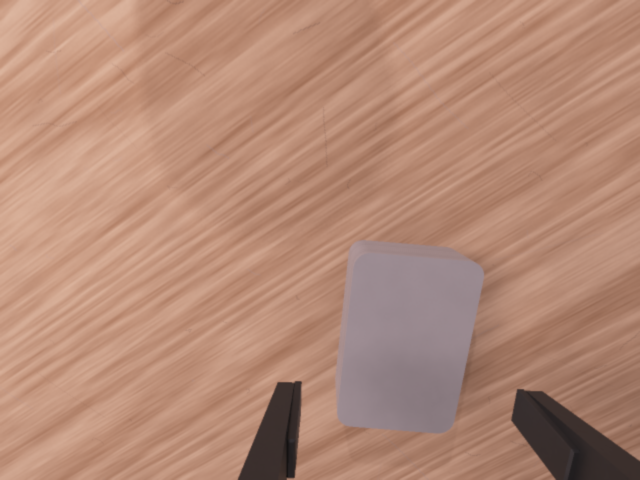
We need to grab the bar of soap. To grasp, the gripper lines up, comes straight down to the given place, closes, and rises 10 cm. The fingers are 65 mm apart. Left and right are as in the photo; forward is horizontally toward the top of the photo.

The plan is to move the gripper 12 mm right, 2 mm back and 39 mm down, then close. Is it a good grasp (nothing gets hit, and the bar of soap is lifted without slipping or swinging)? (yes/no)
yes
